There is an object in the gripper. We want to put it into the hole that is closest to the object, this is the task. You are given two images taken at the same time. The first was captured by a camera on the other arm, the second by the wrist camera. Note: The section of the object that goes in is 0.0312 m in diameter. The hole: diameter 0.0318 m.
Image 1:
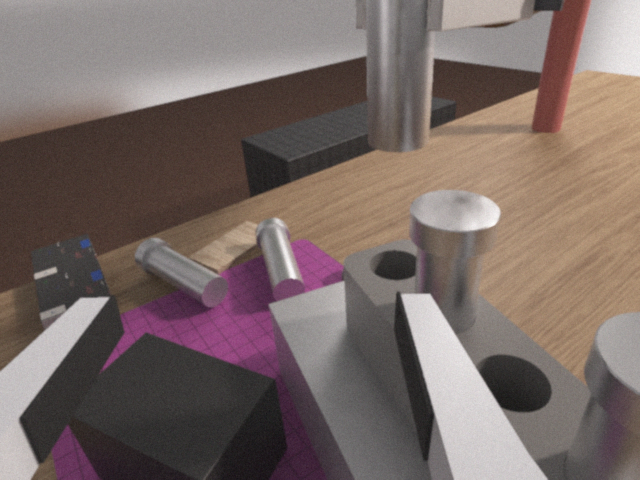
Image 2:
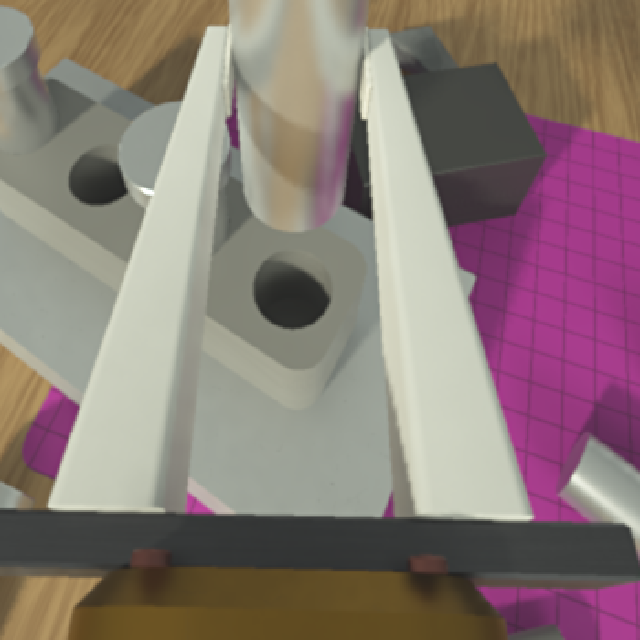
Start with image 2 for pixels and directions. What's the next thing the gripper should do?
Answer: It's lined up and straight, so slide it straight in.
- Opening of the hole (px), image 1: (395, 264)
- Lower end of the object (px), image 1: (398, 141)
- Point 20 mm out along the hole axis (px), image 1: (395, 236)
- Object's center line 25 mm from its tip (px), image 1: (399, 92)
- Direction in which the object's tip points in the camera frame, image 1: [0.07, 0.84, 0.53]
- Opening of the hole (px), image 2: (292, 287)
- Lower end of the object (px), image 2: (294, 184)
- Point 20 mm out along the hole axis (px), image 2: (293, 266)
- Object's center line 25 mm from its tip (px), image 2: (295, 138)
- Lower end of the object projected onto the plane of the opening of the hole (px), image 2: (292, 287)
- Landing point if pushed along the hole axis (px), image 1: (395, 264)
